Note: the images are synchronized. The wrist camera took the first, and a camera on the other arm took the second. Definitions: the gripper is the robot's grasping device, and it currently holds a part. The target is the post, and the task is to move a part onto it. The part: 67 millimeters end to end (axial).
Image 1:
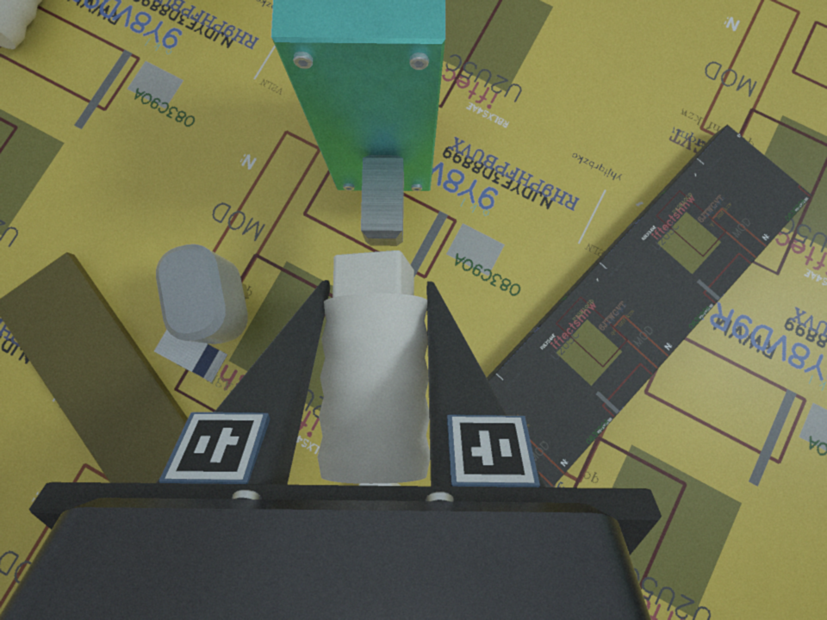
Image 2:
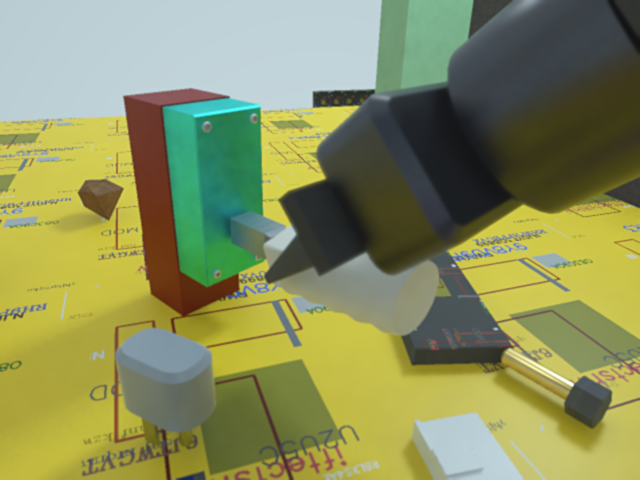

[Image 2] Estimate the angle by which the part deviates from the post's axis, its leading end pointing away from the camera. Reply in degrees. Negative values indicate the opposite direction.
2
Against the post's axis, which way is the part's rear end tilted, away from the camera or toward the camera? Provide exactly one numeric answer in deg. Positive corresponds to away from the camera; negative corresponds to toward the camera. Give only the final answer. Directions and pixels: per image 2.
-2
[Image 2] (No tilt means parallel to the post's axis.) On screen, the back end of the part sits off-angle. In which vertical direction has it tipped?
Up
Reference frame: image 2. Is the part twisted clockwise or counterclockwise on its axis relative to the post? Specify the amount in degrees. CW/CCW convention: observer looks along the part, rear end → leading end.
Counterclockwise, 12°
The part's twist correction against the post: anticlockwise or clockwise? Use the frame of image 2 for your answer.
The twist correction is clockwise.
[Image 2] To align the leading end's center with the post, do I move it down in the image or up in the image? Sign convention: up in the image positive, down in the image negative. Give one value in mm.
3
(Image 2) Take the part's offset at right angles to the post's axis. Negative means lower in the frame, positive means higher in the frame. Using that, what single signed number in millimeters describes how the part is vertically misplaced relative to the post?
-3 mm
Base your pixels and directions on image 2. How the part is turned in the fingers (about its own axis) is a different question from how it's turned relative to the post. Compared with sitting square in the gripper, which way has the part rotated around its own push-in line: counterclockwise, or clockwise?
It has rotated counterclockwise, by 12 degrees.
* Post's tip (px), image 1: x=382, y=242
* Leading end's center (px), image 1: x=375, y=263
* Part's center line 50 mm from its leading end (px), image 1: x=374, y=418
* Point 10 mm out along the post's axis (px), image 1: x=382, y=272
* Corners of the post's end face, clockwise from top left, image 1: x=367, y=238, x=395, y=238, x=396, y=246, x=370, y=245
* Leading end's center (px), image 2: x=285, y=253
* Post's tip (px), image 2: x=278, y=243
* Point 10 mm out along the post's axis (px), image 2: x=294, y=250
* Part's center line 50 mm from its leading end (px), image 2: x=378, y=285
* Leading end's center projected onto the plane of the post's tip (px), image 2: x=274, y=248
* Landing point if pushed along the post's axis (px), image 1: x=376, y=243
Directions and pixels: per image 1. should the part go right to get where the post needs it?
yes
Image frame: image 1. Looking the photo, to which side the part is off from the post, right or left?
Left
